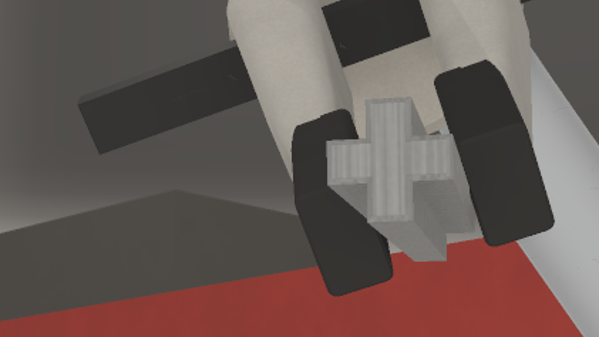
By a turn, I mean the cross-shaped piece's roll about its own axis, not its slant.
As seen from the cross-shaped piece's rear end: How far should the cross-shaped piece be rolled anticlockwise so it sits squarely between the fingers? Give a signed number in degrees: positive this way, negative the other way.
-16

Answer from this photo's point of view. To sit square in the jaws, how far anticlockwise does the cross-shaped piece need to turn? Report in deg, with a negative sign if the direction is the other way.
+16

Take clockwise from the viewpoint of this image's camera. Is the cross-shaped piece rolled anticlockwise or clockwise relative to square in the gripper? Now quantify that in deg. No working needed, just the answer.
16° clockwise

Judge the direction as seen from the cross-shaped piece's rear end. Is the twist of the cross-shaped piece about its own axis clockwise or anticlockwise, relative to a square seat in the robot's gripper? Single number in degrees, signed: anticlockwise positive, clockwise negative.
+16
